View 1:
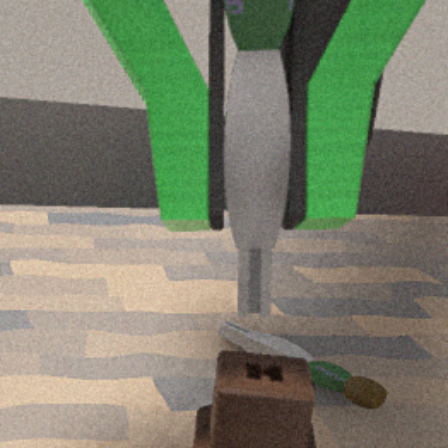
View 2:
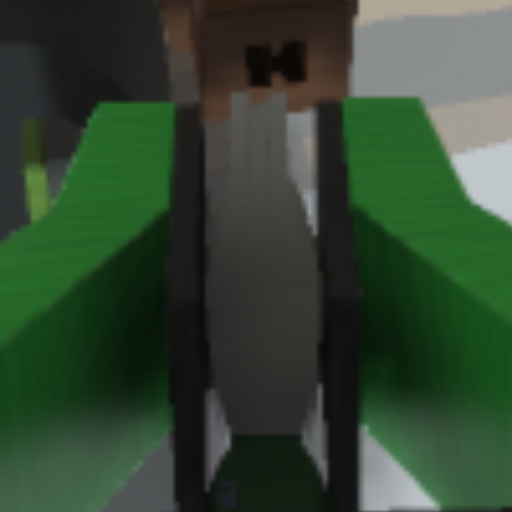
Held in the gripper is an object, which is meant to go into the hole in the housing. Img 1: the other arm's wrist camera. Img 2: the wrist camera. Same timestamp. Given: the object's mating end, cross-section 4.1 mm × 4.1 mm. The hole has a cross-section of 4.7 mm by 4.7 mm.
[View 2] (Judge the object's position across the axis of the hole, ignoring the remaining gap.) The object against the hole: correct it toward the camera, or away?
away
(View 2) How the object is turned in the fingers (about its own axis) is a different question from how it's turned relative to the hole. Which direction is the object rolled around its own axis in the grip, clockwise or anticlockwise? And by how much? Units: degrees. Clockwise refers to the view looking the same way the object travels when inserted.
0 degrees
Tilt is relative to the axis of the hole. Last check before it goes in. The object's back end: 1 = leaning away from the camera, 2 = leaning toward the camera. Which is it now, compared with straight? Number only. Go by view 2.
2
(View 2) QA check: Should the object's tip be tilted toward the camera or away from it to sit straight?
The tip should be tilted 5° toward the camera.
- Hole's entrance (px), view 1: (264, 372)
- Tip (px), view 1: (253, 311)
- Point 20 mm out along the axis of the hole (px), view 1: (286, 225)
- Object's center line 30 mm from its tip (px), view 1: (257, 70)
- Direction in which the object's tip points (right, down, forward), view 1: [0.04, 0.93, 0.36]
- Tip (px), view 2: (258, 110)
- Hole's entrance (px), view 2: (276, 64)
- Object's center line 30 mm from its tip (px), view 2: (265, 423)
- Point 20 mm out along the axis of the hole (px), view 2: (311, 260)
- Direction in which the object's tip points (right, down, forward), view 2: [-0.01, -0.75, 0.66]
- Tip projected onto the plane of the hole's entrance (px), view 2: (247, 43)
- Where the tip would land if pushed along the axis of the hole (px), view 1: (246, 361)
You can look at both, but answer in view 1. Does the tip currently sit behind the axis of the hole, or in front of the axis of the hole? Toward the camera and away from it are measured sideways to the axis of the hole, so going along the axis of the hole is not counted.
Behind
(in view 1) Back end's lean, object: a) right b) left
b
